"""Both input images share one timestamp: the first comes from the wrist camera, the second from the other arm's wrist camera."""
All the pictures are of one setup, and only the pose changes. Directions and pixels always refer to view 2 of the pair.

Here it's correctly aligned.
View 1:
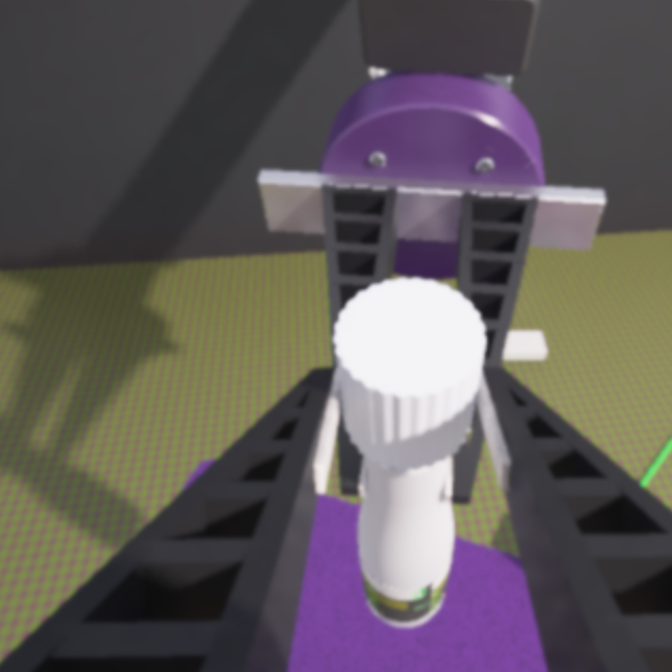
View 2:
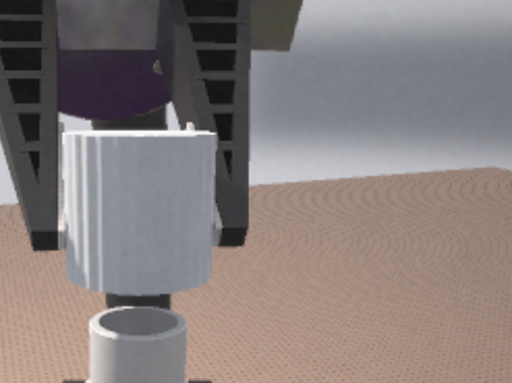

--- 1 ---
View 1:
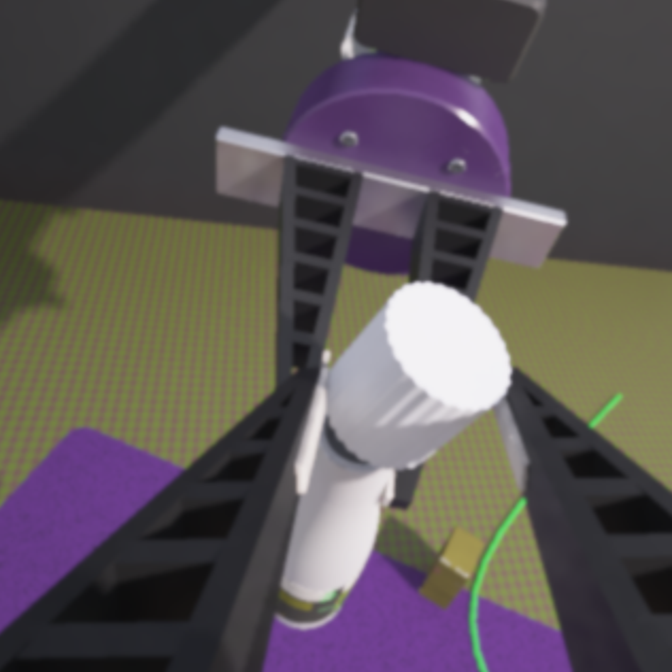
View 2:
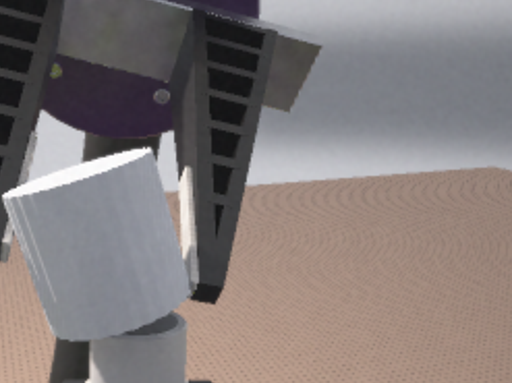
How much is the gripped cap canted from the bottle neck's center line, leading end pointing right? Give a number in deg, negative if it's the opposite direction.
17

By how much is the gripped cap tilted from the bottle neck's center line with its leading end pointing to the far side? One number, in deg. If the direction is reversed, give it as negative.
1

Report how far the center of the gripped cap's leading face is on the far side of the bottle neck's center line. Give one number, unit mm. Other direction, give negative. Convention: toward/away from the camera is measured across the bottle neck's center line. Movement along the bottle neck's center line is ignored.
-3.5

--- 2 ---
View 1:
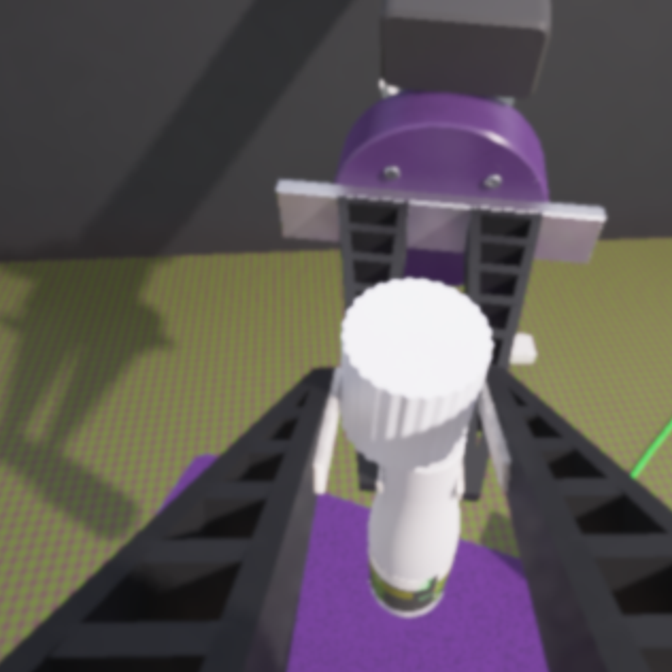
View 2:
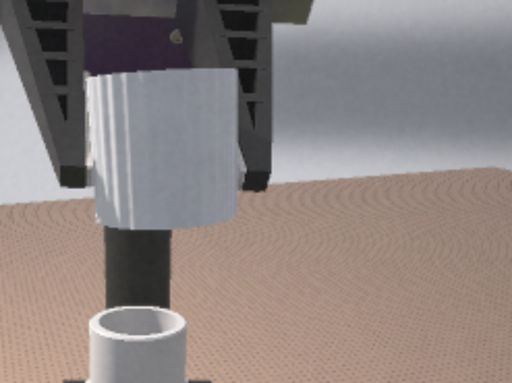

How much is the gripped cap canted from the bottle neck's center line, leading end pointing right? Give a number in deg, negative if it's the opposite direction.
3

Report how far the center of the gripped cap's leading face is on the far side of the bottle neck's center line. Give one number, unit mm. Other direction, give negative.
5.8
